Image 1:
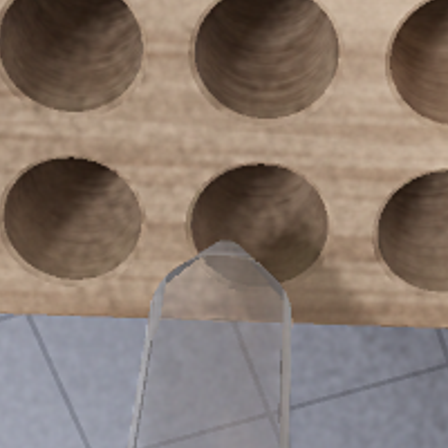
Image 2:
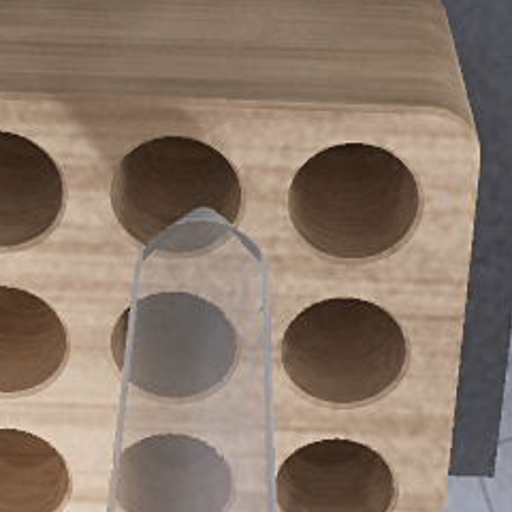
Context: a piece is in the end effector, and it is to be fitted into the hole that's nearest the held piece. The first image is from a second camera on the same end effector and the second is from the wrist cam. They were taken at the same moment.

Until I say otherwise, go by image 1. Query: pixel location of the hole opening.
(259, 228)

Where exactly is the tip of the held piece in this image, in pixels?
(226, 254)

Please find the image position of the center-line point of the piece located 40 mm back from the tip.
(211, 422)

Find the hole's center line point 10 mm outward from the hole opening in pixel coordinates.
(259, 263)

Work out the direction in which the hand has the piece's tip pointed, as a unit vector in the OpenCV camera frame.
[0.02, -0.42, 0.91]

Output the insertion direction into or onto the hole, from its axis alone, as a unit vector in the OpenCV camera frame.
[0.00, -0.42, 0.91]

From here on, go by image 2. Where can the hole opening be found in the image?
(175, 197)

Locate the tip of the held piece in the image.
(203, 221)

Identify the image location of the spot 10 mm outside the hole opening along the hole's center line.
(171, 231)

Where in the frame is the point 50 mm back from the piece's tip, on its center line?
(195, 430)

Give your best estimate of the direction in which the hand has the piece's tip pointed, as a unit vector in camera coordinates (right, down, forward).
[-0.02, -0.42, 0.91]

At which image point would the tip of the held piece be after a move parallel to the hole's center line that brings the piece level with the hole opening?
(206, 197)

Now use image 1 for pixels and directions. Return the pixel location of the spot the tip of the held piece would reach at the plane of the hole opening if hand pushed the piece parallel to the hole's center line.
(227, 229)

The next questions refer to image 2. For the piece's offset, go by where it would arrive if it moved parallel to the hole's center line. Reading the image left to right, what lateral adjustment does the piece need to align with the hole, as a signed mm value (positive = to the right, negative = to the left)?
-4.5 mm

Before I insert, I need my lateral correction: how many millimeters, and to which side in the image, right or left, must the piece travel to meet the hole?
4.5 mm, left
